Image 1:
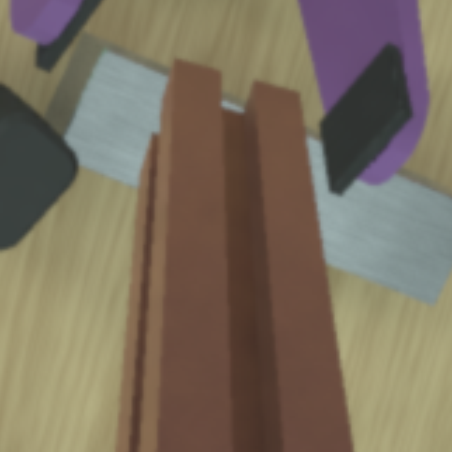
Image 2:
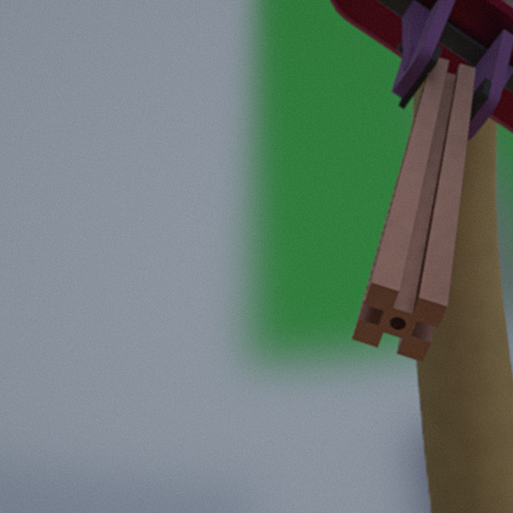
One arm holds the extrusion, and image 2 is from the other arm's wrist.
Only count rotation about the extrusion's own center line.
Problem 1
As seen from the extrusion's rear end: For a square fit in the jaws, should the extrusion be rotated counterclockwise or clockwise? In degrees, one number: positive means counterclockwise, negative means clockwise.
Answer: 17
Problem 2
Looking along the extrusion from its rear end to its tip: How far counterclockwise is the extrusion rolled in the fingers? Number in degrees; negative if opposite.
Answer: -17
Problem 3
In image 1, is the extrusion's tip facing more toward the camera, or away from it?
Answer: Away
